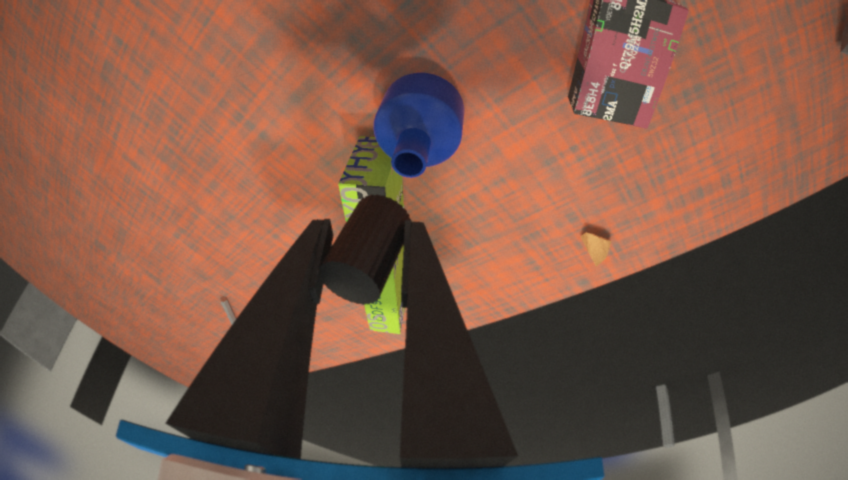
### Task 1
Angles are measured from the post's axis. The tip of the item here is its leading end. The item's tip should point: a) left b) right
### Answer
a

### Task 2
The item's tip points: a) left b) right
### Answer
b

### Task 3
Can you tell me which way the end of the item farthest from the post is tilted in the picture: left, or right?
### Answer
Left

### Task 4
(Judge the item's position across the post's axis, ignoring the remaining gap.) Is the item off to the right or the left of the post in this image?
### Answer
The left
